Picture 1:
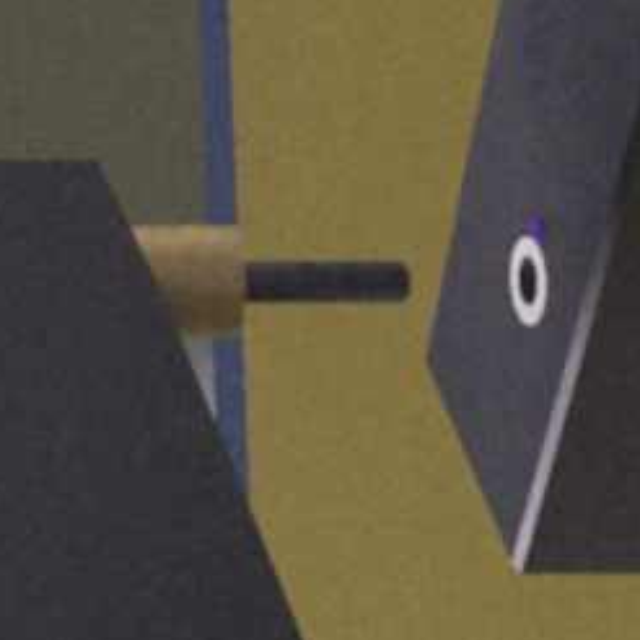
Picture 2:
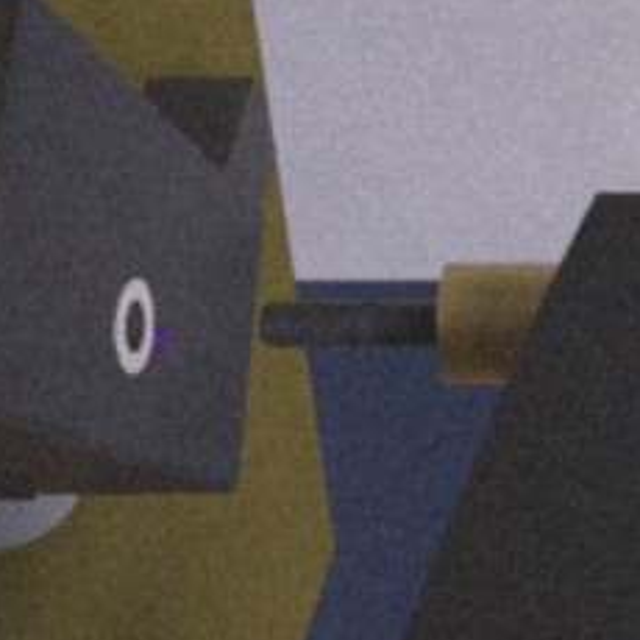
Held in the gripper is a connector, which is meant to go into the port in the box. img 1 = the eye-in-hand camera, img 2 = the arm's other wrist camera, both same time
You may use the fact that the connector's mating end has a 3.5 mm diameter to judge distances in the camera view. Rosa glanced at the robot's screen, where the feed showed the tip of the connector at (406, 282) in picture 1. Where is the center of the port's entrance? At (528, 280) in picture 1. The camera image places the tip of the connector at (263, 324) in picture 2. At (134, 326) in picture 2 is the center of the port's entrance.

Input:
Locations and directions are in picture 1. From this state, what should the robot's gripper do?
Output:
It's lined up and straight, so slide it straight in.
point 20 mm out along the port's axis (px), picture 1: (282, 280)
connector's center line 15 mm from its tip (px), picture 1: (222, 282)
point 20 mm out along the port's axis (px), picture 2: (397, 326)
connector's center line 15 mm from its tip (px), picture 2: (460, 323)
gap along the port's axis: 0.010 m
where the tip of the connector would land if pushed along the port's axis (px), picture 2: (133, 324)
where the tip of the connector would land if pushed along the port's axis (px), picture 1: (527, 282)
